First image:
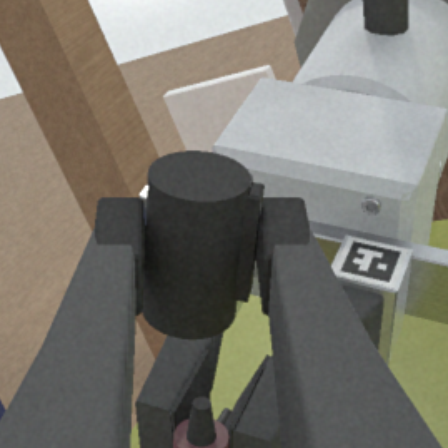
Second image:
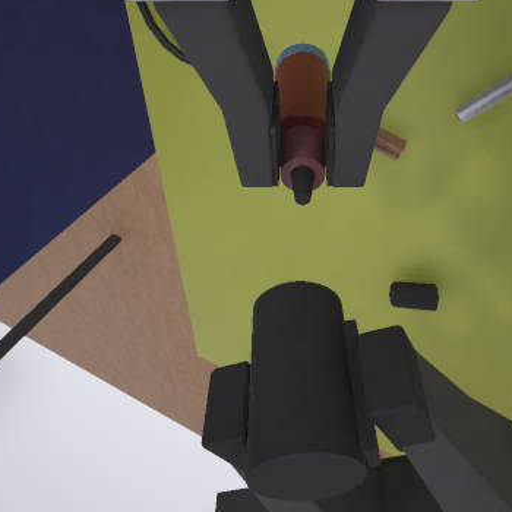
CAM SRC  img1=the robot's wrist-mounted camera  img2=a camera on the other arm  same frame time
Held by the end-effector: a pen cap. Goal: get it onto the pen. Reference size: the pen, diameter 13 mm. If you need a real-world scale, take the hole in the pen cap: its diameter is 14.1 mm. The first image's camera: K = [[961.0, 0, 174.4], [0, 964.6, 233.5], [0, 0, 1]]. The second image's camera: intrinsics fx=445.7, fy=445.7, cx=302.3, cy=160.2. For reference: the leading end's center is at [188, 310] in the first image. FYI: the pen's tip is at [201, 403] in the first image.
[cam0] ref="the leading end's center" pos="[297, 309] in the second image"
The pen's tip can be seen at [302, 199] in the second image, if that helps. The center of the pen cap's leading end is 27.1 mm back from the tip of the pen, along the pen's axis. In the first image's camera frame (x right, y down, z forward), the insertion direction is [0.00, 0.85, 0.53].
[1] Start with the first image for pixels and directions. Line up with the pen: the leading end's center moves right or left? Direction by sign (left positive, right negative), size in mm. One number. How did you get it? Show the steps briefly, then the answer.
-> Leading end at [188, 310], pen at [201, 403]
Gap along the axis ≈ 27.1 mm
Pushed straight on, it lands at [187, 417]
Its miss has a component of 14.2 px left
Scale that way ≈ 4.85 px/mm
Offset = 14.2 / 4.85 = 2.9 mm
Final answer: -2.9
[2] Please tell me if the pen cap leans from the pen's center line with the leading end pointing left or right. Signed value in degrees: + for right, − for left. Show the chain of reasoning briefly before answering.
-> Leading end at [188, 310]
20 mm back along its center line: [195, 220]
If it were straight, that would be at [189, 220]
The difference has a component of 6.4 px right
At about 5.62 px/mm, that's 6.4 / 5.62 = 1.1 mm
Its rear end leans asin(1.1 / 20) = 3° that way, so its leading end points left
Final answer: -3
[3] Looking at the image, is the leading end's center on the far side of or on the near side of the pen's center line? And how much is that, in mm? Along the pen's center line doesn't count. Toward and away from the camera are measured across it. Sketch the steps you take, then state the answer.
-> The first image: leading end at [188, 310], pen at [201, 403]
The second image: leading end at [297, 309], pen at [302, 199]
Let g be the gap along the axis, d the offset away from the first image's camera, and s the offset to the right in the first image
s ≈ -2.9 mm
In the first image it looks 17.1 mm out along the axis: 0.74 g + 0.67 d + 0.01 s = 17.1
In the second image it looks 22.0 mm out along the axis: 0.67 g - 0.69 d - 0.28 s = 22.0
Solving: g = 27.1 mm, d = -4.4 mm
Final answer: near side, 4.4 mm
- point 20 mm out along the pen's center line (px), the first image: [203, 326]
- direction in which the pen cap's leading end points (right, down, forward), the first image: [-0.06, 0.84, 0.54]
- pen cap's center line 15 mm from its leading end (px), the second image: [301, 382]
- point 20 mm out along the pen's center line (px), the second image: [302, 264]
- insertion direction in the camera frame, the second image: [0.00, -0.60, 0.80]
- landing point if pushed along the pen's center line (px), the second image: [298, 215]
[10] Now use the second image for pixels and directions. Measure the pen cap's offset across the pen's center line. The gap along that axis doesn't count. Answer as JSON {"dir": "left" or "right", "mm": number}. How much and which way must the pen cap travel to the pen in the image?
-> {"dir": "right", "mm": 1.0}
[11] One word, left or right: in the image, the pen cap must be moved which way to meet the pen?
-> right
